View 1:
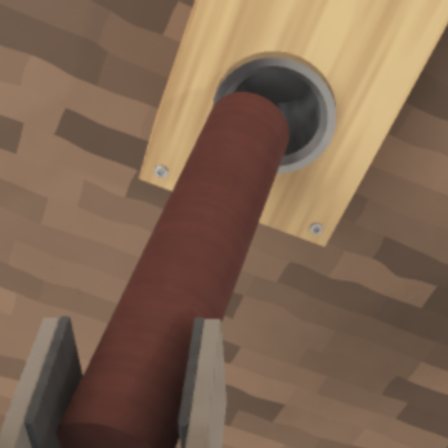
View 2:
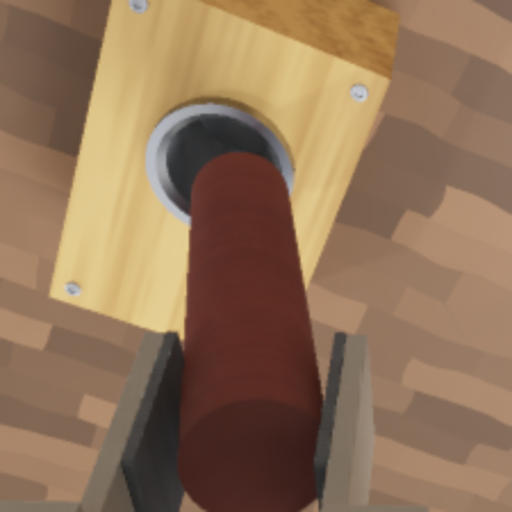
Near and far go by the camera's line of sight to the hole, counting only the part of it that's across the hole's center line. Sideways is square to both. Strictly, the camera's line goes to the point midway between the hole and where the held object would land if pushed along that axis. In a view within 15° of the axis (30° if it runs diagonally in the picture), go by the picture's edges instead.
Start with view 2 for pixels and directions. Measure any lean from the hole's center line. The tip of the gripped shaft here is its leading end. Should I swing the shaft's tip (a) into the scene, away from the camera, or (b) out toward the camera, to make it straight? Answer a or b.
b

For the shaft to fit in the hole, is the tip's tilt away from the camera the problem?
Yes

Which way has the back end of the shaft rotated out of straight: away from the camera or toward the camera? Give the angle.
Toward the camera, 12.2°

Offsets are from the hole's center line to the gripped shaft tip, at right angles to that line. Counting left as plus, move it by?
6.5 mm

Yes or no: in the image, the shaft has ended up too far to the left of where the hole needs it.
No

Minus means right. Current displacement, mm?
-6.5 mm

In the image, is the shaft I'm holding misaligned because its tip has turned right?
No
